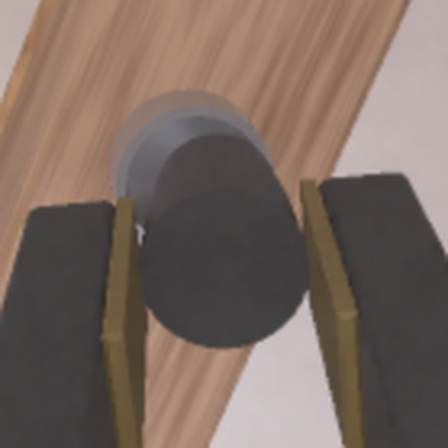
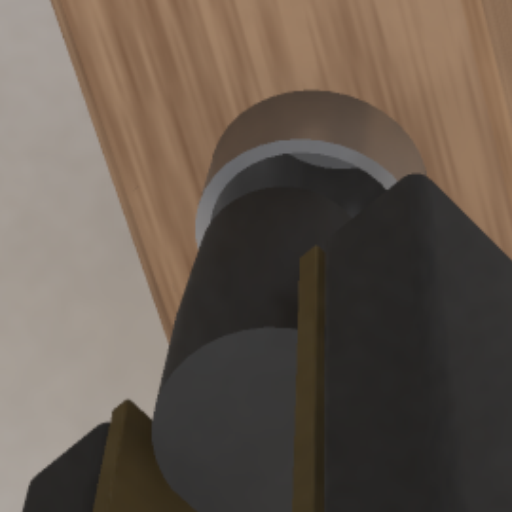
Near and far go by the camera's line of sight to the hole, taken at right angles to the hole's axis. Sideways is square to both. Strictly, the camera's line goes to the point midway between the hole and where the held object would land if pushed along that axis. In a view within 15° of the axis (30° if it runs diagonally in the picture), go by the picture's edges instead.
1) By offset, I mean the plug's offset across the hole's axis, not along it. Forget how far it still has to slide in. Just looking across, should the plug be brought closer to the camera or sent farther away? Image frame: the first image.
closer
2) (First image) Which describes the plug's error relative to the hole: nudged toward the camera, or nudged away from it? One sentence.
It's nudged away from the camera.
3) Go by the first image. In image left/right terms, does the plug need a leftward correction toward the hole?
Yes
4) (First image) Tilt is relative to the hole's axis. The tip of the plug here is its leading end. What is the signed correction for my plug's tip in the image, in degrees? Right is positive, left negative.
-8°
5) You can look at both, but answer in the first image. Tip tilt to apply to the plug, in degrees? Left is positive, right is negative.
+8°
